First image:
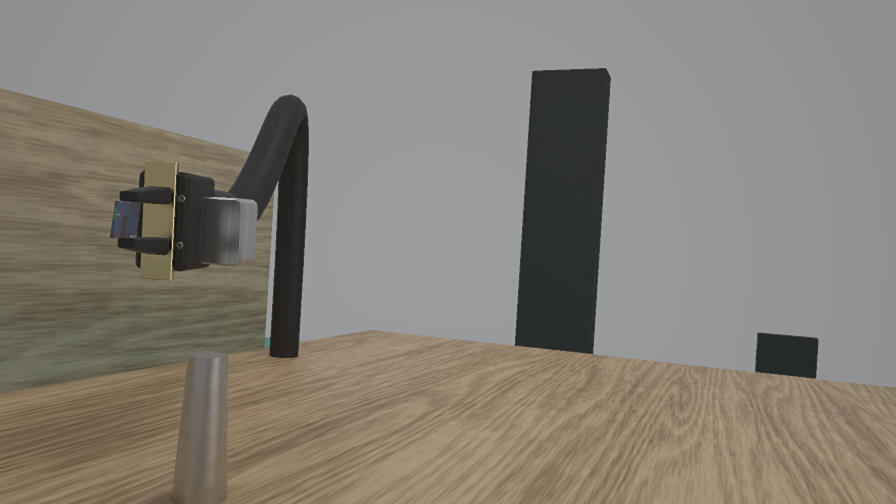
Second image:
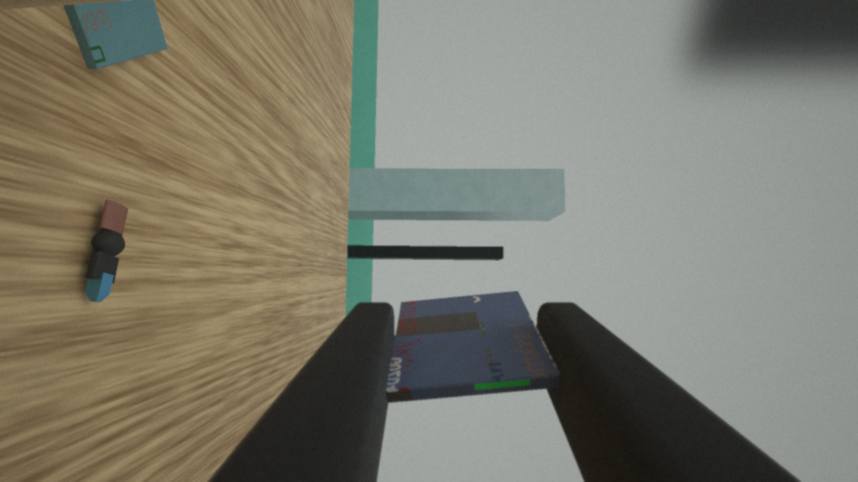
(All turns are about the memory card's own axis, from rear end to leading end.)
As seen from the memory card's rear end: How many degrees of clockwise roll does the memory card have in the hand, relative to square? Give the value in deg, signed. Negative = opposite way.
-6

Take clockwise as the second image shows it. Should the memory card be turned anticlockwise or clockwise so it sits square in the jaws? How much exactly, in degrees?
Clockwise, 6°

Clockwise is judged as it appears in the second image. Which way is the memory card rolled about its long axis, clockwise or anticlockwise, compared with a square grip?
Anticlockwise

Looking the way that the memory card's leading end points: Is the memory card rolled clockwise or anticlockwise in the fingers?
Anticlockwise
